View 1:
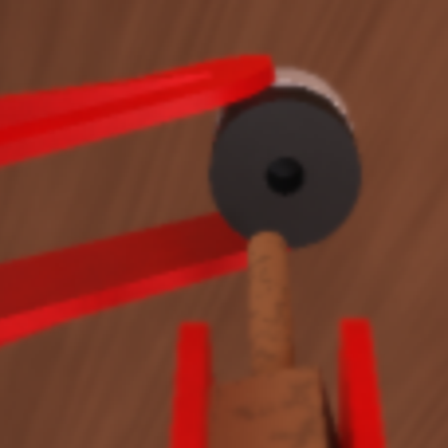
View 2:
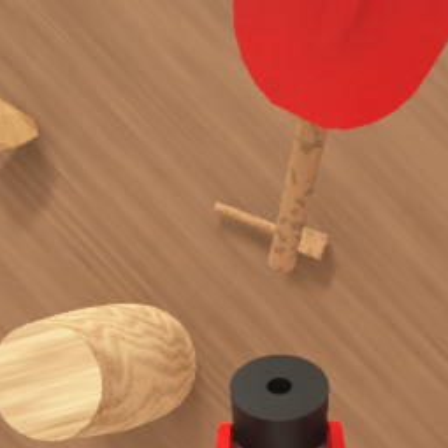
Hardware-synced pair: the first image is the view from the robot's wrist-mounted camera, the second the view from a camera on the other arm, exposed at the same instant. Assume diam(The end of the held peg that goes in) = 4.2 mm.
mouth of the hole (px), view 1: (285, 176)
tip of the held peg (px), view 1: (267, 249)
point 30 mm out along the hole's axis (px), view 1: (289, 243)
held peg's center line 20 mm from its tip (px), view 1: (272, 348)
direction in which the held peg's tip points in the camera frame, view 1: [-0.06, -0.54, 0.84]
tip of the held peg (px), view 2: (281, 263)
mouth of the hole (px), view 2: (279, 386)
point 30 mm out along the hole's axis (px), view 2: (276, 242)
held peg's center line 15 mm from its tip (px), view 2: (301, 174)
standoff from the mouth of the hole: 27.8 mm
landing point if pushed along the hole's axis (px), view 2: (282, 394)
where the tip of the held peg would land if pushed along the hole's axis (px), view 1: (266, 186)
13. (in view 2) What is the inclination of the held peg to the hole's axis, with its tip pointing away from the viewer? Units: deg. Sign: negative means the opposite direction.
2
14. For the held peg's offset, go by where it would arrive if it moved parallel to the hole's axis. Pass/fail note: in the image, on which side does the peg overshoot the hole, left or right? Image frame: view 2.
Right
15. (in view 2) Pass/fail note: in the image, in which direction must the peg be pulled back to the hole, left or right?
Left
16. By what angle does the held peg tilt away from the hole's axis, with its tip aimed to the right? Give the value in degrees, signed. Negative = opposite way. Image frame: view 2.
-12
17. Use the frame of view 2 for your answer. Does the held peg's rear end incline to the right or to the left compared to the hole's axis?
right
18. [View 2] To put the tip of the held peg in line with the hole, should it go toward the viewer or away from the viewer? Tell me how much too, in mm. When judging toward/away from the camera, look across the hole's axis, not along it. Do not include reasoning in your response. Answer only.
2.5 mm away
